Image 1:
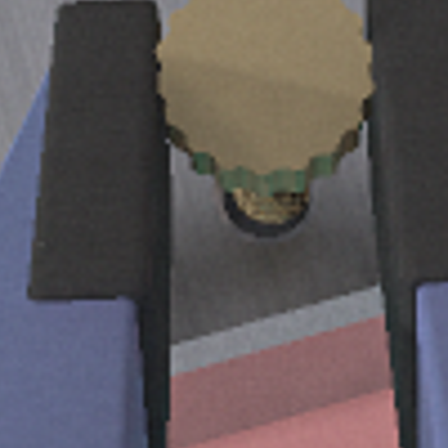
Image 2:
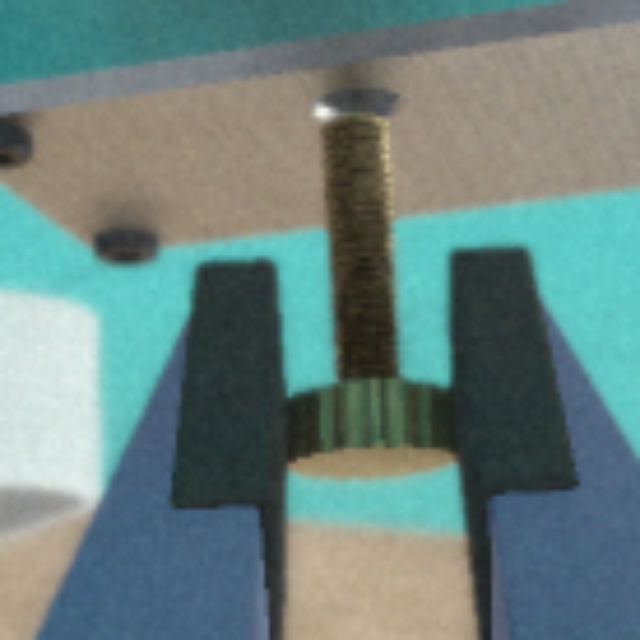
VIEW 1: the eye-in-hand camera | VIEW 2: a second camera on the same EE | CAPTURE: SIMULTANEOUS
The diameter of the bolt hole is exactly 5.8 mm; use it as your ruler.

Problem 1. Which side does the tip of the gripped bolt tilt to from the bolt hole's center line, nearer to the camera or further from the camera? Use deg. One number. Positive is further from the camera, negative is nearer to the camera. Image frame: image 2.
0
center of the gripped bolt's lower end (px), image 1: [271, 186]
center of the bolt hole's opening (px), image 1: [266, 191]
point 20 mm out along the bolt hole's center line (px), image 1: [261, 101]
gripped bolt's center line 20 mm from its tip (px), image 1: [265, 93]
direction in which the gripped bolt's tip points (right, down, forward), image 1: [0.04, 0.29, 0.96]
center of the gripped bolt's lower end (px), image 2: [354, 124]
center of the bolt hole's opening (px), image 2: [358, 105]
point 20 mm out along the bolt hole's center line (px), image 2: [372, 378]
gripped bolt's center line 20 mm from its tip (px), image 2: [369, 398]
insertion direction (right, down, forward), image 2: [-0.04, -0.97, 0.25]
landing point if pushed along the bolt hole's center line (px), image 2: [353, 105]
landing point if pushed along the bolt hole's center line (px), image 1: [272, 191]
